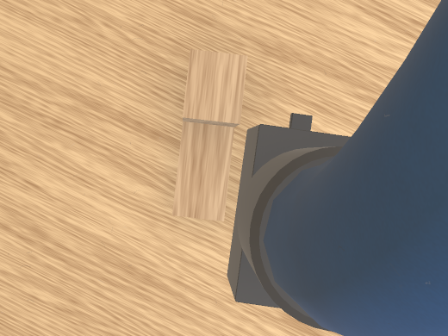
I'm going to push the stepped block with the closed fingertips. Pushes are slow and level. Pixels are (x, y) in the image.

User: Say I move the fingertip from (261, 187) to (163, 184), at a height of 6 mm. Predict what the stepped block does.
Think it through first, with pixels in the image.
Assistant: In the image, it goes mostly left.
The center of mass is at (210, 111).
The push's line passes below the center of mass.
Pushing left, below the center of mass, turns it clockwise.
Answer: It slides, and turns clockwise by about 45° (seen from above).
